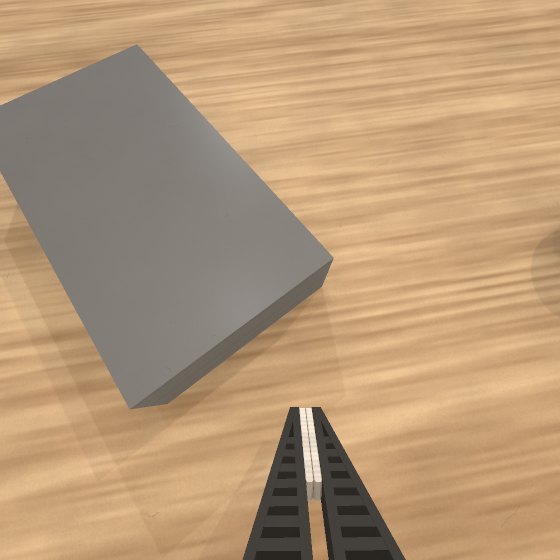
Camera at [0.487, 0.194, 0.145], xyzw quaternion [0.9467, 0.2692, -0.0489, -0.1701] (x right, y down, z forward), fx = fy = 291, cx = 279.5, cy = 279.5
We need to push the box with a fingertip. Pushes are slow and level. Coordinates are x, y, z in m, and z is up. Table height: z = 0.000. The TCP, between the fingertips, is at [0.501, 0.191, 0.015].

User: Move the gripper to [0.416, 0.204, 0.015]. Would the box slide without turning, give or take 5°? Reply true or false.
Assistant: false

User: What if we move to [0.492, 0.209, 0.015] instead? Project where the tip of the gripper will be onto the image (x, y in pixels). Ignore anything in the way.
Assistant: [310, 364]

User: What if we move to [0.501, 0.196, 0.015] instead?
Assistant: [312, 402]

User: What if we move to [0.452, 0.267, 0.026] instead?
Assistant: [299, 210]

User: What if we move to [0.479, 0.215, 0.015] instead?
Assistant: [291, 336]

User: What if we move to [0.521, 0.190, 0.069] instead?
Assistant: [401, 495]

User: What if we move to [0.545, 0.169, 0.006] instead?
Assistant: [375, 534]
